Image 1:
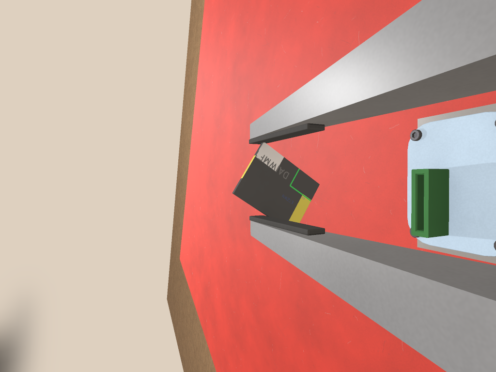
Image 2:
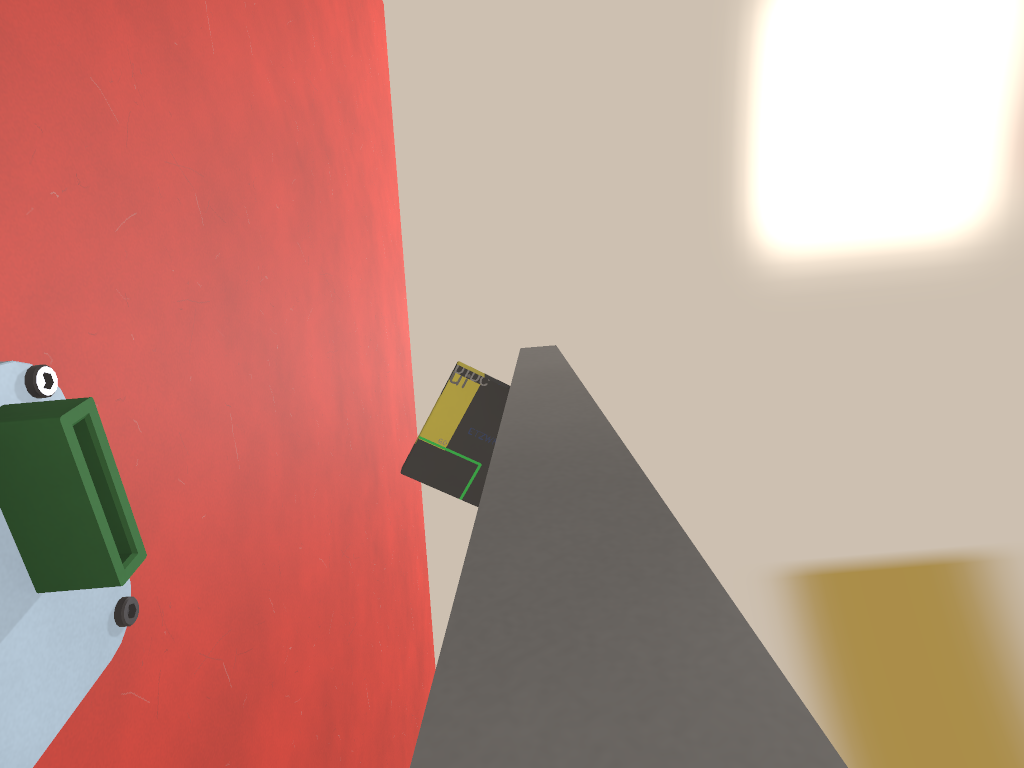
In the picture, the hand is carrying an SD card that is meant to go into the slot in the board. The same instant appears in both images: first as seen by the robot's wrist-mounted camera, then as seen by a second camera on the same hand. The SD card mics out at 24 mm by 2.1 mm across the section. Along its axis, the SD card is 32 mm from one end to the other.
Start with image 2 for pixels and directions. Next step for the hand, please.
Swing the SD card's tail end 29° up in the image and 16° toward the camera, pivoting on its leading end. Shift the SD card 8.0 mm down in the image and 13.3 mm toward the camera. Then guide it straight in.
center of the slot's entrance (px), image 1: [419, 202]
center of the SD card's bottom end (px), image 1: [306, 208]
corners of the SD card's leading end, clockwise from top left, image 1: [317, 184], [319, 184], [294, 233], [291, 232]
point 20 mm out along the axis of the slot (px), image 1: [387, 204]
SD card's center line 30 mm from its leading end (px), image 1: [252, 169]
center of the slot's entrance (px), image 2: [107, 493]
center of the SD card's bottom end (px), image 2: [428, 418]
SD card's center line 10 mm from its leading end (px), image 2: [477, 440]
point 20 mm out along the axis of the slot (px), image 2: [231, 482]
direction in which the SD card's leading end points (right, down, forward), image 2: [-0.88, -0.43, -0.20]
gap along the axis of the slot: 50.3 mm
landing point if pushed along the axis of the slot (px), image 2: [152, 442]
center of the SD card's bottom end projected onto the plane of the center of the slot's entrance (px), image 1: [391, 203]

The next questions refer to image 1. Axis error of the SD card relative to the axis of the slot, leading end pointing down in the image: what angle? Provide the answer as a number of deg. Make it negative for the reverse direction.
33
